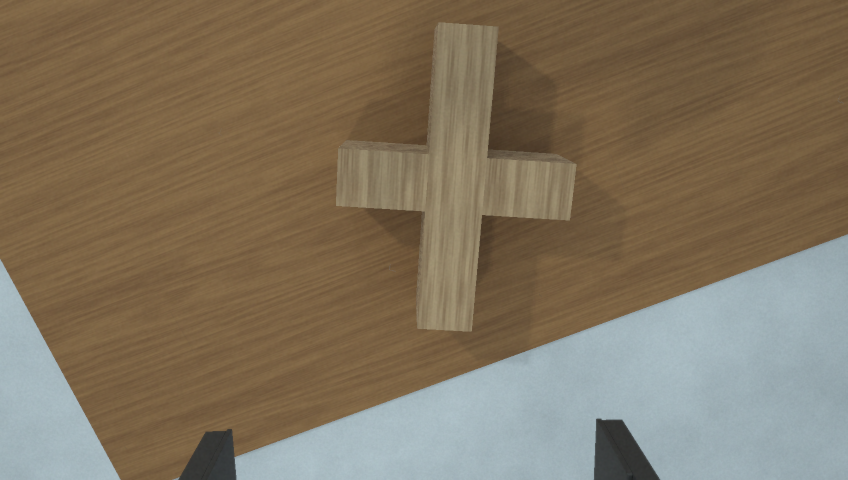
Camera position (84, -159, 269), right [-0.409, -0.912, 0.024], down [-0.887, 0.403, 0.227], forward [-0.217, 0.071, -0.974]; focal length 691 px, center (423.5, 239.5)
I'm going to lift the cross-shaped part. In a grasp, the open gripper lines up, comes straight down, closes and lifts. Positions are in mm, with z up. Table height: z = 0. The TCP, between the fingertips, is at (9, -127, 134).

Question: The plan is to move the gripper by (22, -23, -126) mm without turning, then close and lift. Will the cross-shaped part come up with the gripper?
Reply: No.
